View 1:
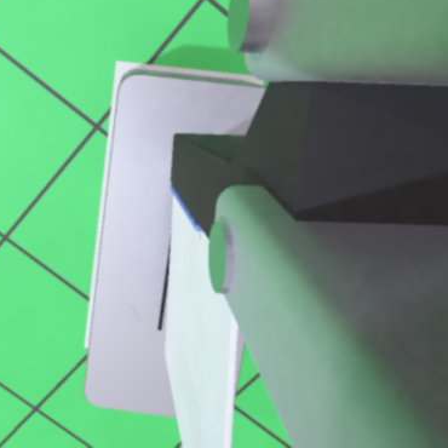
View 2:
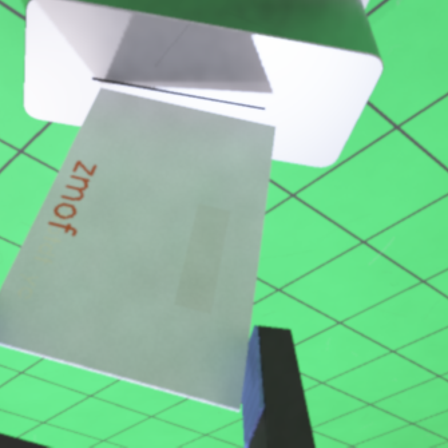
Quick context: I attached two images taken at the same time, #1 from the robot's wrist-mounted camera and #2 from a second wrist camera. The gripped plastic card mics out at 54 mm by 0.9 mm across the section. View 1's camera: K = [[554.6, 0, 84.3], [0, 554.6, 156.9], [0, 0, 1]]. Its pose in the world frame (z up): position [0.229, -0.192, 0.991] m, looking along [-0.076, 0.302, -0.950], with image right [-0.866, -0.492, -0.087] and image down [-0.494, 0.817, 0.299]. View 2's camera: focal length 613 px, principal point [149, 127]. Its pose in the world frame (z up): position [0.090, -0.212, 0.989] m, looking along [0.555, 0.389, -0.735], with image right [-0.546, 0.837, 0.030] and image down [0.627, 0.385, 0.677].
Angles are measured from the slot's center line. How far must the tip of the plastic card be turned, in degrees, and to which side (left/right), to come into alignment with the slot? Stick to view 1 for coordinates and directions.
2.3 degrees, right

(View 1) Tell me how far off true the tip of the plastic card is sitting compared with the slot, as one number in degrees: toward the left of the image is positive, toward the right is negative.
2.3°

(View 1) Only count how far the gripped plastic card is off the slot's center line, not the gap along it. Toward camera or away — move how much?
2.5 mm toward the camera.

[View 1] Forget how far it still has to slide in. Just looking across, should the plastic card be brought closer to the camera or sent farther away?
closer

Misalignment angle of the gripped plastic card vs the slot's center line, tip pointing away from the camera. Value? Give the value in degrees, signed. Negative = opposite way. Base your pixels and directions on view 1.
8.5

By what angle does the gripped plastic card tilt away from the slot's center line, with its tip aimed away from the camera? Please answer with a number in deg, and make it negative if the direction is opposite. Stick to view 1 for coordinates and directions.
8.5

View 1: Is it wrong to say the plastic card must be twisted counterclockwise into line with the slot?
Yes

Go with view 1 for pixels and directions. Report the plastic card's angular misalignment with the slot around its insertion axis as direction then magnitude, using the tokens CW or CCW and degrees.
CCW 3.8

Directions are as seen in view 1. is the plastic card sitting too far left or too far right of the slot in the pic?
too far left

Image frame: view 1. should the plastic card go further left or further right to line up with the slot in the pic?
further right
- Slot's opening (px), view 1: [171, 244]
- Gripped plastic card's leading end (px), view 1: [171, 260]
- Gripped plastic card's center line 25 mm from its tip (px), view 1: [180, 283]
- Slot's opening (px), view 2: [179, 93]
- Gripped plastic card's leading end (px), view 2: [186, 107]
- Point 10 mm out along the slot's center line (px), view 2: [177, 114]
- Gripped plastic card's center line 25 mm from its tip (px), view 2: [169, 163]
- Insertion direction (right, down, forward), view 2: [0.08, -0.66, 0.75]
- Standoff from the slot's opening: 5.5 mm
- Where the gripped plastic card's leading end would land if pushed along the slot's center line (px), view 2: [187, 95]
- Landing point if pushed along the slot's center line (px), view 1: [170, 253]
